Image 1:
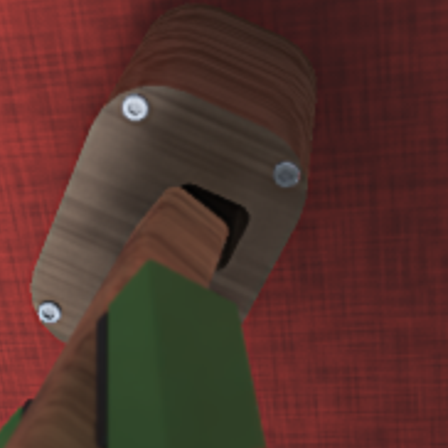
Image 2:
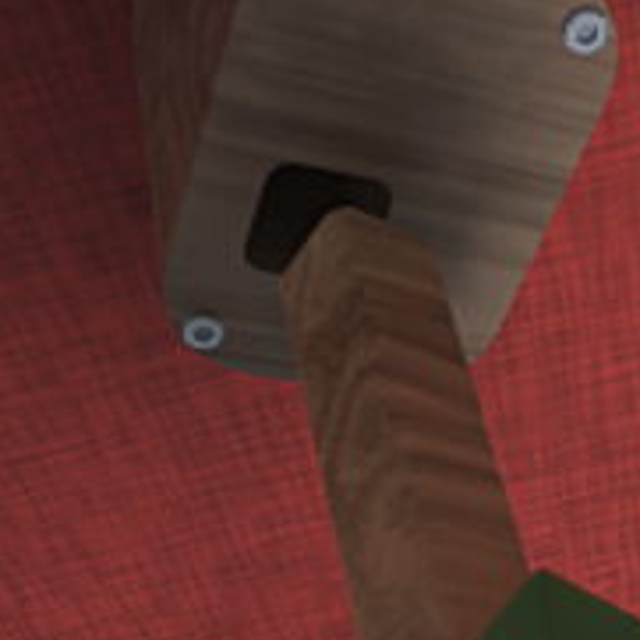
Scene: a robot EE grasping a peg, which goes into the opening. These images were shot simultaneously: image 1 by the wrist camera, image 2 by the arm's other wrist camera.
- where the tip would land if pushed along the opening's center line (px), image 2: (348, 233)
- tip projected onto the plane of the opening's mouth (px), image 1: (184, 219)
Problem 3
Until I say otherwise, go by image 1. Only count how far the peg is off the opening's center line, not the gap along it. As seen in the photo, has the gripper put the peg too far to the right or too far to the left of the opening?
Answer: It has put it too far to the left.
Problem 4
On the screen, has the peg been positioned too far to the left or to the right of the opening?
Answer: It has been positioned too far to the left.
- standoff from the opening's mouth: 5.7 mm
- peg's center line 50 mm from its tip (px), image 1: (116, 366)
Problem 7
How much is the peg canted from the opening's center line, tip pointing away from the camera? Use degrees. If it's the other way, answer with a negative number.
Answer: +5
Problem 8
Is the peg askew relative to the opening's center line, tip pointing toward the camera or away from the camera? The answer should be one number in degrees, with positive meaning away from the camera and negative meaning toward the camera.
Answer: +5
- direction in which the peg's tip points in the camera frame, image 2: [-0.22, -0.83, 0.51]
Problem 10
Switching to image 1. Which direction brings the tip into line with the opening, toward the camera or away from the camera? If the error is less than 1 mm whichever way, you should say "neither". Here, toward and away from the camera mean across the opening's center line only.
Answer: neither
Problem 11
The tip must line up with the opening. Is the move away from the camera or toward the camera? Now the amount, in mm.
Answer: away, 0.6 mm
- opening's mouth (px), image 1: (202, 228)
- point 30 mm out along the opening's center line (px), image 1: (178, 313)
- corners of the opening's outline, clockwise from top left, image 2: (271, 157), (399, 184), (359, 289), (237, 267)
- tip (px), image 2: (356, 268)
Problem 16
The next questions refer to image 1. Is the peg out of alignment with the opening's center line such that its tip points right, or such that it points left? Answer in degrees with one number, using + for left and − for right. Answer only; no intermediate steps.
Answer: -3
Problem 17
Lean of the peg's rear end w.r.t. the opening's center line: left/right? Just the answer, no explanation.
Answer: left
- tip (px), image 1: (180, 233)
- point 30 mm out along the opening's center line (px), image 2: (360, 425)
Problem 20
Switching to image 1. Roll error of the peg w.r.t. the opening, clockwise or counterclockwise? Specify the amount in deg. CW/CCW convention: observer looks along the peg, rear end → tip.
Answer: clockwise, 14°
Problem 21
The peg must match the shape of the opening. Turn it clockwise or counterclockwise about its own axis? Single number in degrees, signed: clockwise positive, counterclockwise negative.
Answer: -14
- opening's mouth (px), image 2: (317, 226)
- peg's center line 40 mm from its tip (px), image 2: (437, 579)
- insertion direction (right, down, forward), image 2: [-0.19, -0.78, 0.59]
